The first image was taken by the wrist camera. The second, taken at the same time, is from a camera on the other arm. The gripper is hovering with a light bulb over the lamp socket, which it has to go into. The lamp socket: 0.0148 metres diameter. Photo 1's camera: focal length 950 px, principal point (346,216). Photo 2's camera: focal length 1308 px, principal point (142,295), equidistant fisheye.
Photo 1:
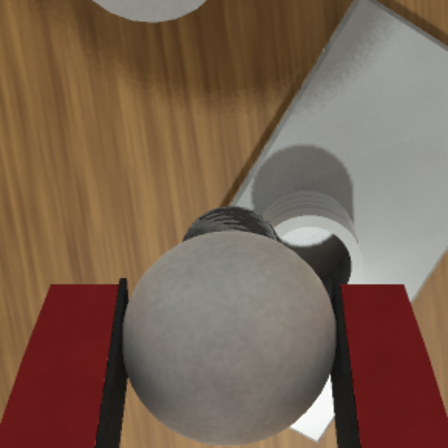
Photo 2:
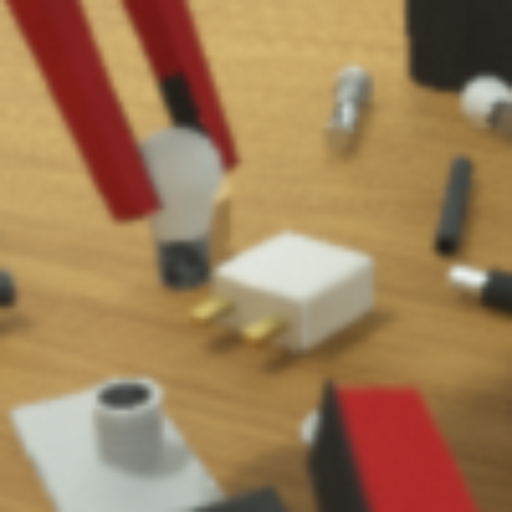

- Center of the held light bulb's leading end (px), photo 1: (231,252)
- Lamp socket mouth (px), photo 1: (309,267)
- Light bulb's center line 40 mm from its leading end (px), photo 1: (230,383)
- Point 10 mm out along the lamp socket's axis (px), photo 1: (311,287)
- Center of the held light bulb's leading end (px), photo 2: (185,280)
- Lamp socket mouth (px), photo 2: (125,395)
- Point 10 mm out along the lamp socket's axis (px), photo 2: (121,362)
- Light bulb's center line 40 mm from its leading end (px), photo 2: (171,131)
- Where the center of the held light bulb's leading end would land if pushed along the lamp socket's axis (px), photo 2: (193,389)
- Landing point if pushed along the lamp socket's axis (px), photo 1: (238,193)
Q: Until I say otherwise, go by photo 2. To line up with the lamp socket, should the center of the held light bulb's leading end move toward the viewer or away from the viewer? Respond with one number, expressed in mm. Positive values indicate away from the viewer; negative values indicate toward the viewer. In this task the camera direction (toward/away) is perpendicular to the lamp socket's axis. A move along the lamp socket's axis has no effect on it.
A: 0.0
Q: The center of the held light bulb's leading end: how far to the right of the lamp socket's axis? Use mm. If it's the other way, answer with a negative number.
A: 18.1
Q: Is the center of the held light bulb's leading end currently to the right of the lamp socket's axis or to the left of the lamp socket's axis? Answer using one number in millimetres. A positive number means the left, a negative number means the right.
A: -18.1
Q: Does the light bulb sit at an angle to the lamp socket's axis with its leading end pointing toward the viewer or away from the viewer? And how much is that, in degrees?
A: Away, 1 deg
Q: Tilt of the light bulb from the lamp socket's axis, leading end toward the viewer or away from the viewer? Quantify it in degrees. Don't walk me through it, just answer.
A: Away, 1 deg
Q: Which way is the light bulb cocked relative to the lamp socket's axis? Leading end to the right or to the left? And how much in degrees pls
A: Right, 1 deg
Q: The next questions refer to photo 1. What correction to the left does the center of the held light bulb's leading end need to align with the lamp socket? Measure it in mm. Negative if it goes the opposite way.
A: -11.8
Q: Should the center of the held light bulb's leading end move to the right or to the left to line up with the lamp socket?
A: Right
